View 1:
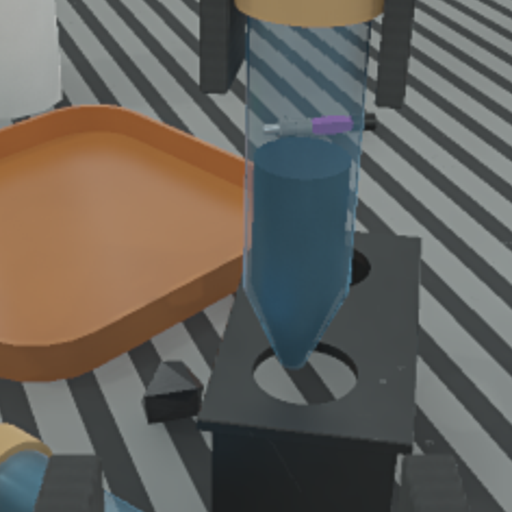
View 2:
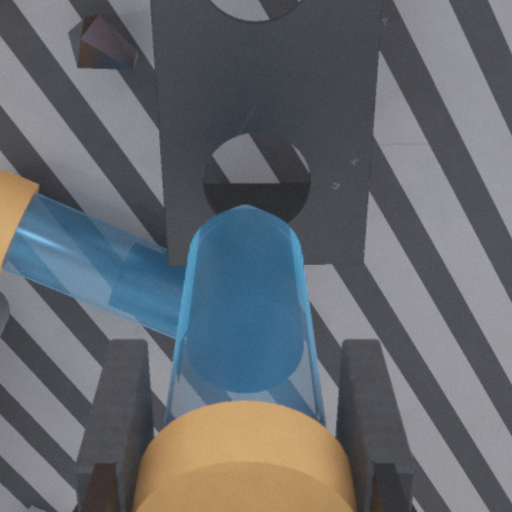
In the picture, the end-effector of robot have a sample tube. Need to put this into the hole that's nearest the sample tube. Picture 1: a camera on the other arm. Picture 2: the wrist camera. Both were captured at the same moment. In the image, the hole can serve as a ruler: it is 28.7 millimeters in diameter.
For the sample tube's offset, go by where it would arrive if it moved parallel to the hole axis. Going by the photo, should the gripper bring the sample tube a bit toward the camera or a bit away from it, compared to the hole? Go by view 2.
A bit toward the camera, 6.0 mm.

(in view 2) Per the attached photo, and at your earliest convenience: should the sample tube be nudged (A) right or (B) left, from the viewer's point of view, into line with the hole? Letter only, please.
A

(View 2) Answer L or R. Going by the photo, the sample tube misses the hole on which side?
L

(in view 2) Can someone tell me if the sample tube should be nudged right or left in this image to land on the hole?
It should be nudged right.
